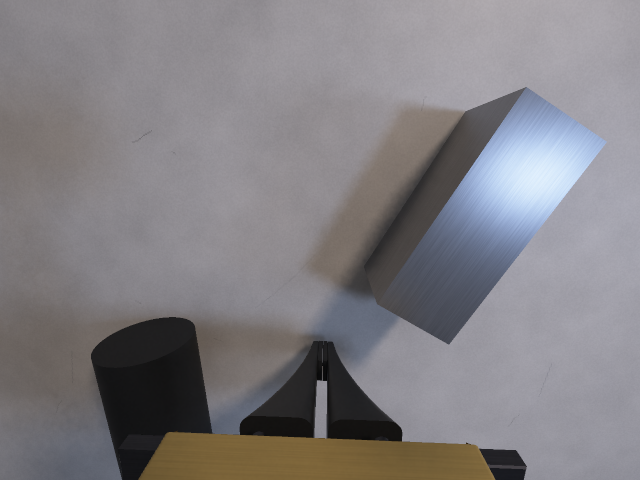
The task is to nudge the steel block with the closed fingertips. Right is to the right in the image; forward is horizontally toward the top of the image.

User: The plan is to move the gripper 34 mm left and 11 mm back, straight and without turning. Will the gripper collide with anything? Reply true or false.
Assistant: false
